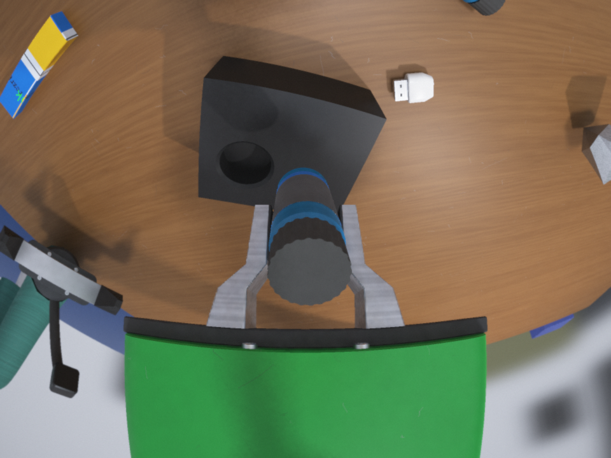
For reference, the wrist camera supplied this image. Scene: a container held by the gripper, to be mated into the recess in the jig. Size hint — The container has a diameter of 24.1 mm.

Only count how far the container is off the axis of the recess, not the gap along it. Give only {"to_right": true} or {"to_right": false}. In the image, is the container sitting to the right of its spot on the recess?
{"to_right": true}

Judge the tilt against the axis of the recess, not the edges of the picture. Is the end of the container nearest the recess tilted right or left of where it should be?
right

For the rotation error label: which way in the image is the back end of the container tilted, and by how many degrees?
Left, 2.5°

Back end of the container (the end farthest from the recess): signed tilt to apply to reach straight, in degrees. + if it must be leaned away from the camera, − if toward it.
21.5°

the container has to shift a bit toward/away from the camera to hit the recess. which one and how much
away, 13.6 mm

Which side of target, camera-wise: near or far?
Near.

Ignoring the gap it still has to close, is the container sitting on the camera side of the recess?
Yes
